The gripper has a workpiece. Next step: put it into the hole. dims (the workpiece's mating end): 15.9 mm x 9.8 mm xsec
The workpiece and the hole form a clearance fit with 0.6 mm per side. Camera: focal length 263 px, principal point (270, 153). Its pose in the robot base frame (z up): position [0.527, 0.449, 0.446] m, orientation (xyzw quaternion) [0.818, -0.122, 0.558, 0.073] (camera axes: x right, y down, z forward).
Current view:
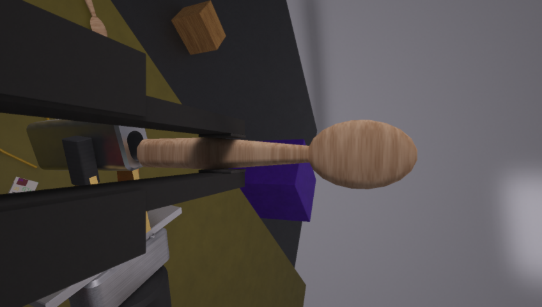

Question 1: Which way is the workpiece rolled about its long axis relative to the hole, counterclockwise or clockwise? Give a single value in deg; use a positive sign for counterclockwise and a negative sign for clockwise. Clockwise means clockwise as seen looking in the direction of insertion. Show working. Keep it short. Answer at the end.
Across its leading end, its midline runs from (141, 144) to (141, 161)
Matched to the hole, that would run from (139, 144) to (143, 160)
So it's rolled about 15° clockwise
Answer: -15
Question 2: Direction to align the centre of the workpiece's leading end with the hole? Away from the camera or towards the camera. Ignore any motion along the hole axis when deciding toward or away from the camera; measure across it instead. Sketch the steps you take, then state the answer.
Leading end at (141, 152), hole at (136, 145)
Gap along the axis ≈ 0.3 mm
Pushed straight in, it lands at (140, 152)
Its miss has a component of 3.5 px away from the camera
Scale that way ≈ 1.46 px/mm
Offset = 3.5 / 1.46 = 2.4 mm
Answer: towards
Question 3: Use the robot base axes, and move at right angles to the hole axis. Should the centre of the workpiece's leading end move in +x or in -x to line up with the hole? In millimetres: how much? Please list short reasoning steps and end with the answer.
Move down in the image ≈ -4.1 mm, along [-0.24, -0.97, 0.00]
Move away from the camera ≈ -2.4 mm, along [0.97, -0.24, -0.01]
x: -4.1 × -0.24 + -2.4 × 0.97 = -1.3 mm
Answer: -x, 1.3 mm
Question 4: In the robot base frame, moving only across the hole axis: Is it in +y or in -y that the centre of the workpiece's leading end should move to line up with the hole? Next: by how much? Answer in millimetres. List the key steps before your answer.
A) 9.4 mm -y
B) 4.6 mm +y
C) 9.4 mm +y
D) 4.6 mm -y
Move down in the image ≈ -4.1 mm, along [-0.24, -0.97, 0.00]
Move away from the camera ≈ -2.4 mm, along [0.97, -0.24, -0.01]
y: -4.1 × -0.97 + -2.4 × -0.24 = 4.6 mm
Answer: B
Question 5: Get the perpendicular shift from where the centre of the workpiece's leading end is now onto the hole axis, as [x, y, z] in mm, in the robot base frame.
[-1.4, 4.5, 0.0]
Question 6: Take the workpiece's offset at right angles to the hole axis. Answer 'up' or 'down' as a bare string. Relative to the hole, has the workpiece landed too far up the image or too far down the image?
down
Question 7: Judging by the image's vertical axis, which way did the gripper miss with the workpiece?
Down
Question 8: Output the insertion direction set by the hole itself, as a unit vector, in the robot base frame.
[-0.01, 0.00, -1.00]
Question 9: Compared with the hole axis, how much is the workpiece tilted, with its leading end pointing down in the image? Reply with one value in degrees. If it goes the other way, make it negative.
-1
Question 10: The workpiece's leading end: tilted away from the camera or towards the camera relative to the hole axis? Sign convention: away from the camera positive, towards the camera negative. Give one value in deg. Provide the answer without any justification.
1
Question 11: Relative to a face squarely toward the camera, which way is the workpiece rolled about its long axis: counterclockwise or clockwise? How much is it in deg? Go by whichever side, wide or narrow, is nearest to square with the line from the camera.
counterclockwise, 1°
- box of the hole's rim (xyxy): [127, 130, 146, 160]
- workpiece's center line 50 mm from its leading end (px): (215, 153)
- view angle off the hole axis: 42°
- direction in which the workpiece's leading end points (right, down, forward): [-0.93, -0.01, 0.38]
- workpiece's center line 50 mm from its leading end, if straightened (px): (216, 151)
